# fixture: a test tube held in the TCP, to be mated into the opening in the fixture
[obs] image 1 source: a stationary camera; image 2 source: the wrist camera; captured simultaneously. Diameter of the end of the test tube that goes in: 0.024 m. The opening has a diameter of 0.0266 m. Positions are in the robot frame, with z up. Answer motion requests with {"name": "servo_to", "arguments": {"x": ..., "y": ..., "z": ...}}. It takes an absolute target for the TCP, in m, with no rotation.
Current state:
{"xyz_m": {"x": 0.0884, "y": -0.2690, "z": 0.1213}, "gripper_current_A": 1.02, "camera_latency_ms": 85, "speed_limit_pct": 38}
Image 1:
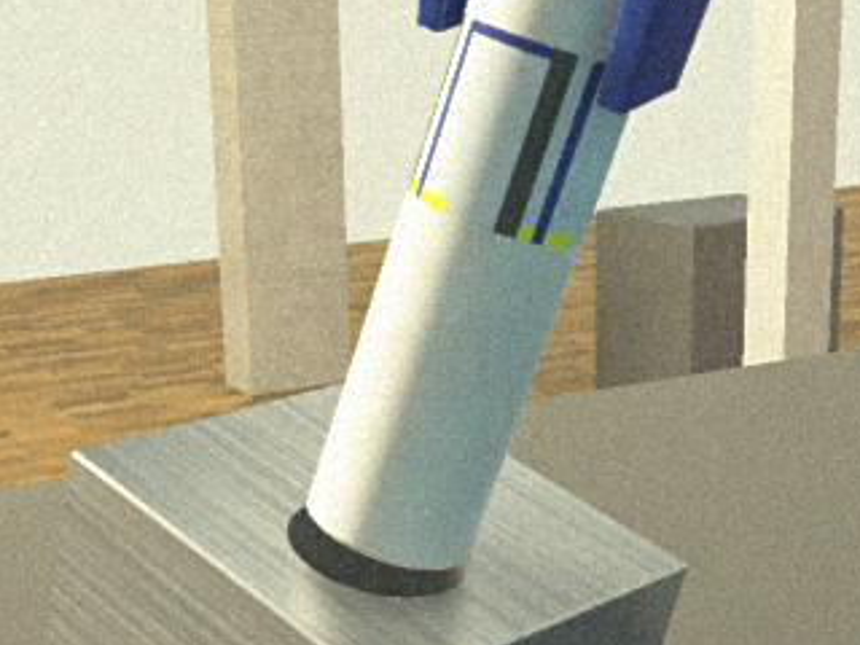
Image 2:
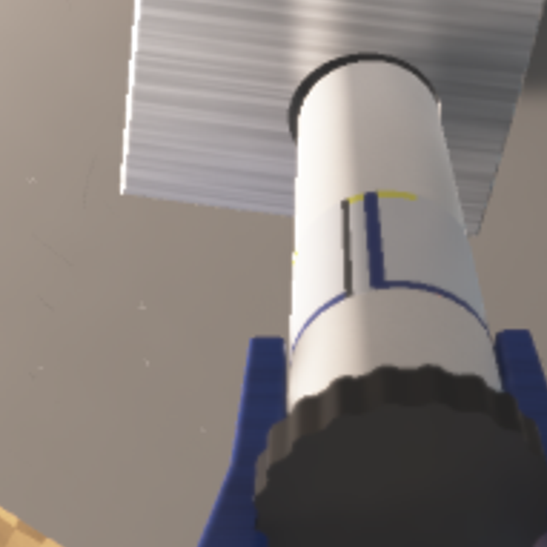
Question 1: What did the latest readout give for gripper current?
1.02 A
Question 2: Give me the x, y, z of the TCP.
{"x": 0.0884, "y": -0.2690, "z": 0.1213}
